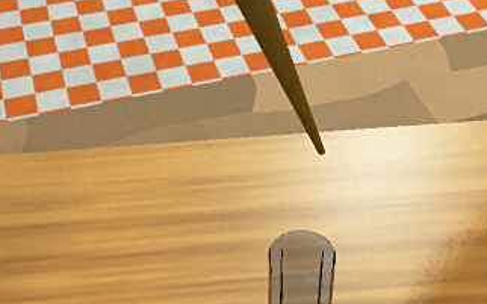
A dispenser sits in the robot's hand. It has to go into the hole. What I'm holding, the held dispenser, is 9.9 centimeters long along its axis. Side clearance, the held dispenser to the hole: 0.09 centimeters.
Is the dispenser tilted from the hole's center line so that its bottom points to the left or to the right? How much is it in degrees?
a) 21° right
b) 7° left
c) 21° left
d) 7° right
a
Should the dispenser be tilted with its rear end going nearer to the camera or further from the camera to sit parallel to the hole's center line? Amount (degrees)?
0°
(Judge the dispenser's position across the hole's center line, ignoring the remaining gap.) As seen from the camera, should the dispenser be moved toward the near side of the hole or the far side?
far
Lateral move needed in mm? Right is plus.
-2.2 mm
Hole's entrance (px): (302, 253)
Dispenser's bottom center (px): (321, 152)
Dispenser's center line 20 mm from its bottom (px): (274, 47)
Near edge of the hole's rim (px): (301, 270)
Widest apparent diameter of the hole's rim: 42 px
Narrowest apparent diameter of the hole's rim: 32 px
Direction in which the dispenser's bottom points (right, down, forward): [0.35, 0.70, 0.62]
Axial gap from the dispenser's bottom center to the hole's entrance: 24.6 mm
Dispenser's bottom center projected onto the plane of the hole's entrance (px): (314, 259)
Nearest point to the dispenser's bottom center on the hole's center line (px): (307, 146)
